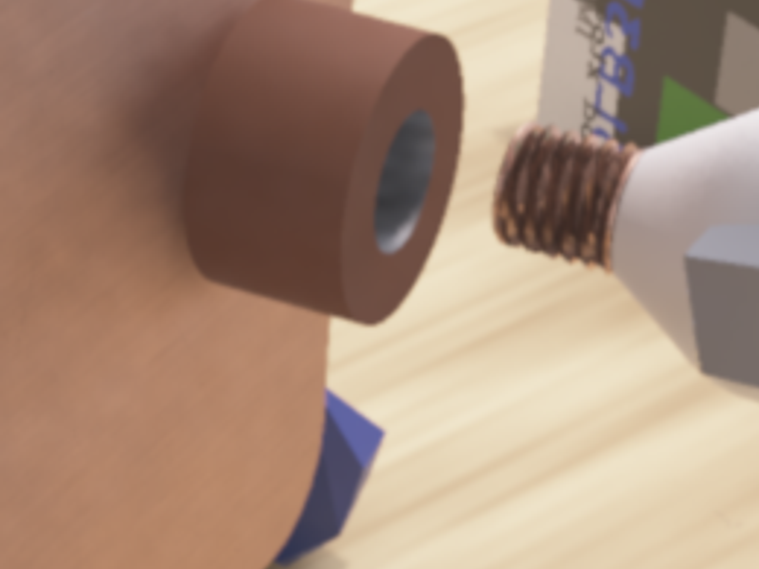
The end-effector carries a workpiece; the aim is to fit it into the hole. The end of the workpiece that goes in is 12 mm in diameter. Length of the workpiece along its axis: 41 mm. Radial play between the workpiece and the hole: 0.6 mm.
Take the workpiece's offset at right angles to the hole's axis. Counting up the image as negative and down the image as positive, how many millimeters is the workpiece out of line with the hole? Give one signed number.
-3 mm

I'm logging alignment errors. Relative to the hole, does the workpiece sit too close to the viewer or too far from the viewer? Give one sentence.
It sits too far from the viewer.
